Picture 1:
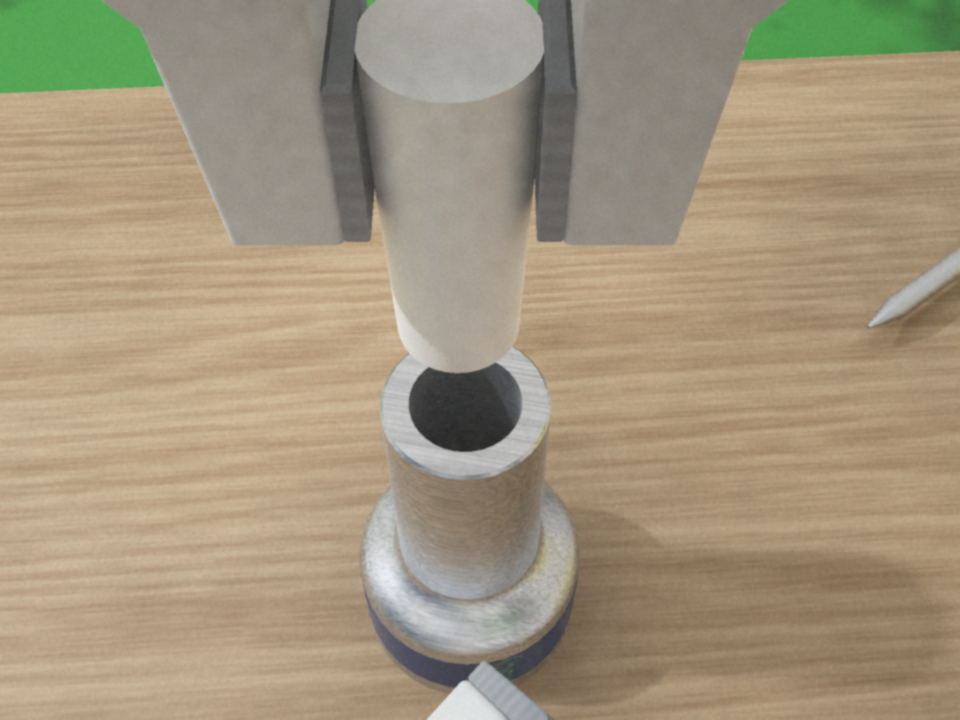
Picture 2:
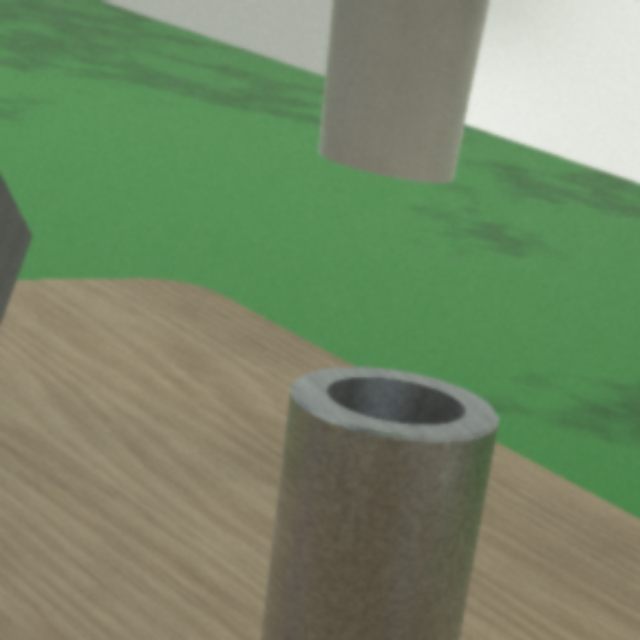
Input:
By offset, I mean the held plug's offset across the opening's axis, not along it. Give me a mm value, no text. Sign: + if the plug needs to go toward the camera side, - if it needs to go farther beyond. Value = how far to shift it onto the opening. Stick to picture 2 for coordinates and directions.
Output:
-3

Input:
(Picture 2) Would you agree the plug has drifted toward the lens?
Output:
Yes

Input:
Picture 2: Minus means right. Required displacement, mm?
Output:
-4 mm

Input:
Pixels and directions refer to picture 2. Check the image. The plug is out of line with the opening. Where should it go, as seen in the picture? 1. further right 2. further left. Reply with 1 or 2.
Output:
1
